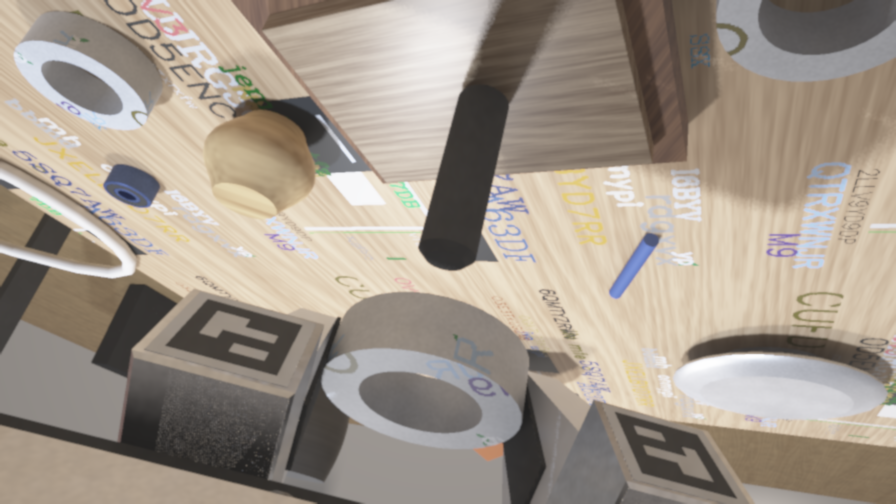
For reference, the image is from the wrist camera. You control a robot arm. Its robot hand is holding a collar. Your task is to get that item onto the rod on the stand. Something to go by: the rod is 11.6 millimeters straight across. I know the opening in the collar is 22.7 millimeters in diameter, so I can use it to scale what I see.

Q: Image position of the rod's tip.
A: (444, 261)
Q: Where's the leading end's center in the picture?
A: (433, 349)
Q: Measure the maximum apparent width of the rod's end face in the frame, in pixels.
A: 41 px
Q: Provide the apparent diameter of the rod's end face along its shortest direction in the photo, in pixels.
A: 17 px
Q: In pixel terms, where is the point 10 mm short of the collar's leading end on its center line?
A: (421, 396)
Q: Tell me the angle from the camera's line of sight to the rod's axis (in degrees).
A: 65°
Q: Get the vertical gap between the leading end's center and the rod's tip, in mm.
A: 16 mm
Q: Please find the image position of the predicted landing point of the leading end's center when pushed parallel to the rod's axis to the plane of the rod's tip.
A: (450, 275)
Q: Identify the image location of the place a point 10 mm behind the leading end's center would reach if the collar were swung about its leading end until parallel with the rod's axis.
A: (421, 400)
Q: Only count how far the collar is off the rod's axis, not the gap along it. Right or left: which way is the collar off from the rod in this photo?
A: It's off to the right.
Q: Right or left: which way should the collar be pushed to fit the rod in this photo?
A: It should be pushed to the left.
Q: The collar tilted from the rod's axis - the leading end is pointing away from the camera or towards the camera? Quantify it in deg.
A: Away, 13°
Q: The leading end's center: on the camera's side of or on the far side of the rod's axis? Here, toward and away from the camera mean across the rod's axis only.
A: Far side
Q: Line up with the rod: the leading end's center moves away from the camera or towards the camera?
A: Towards
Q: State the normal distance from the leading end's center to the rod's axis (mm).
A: 6 mm
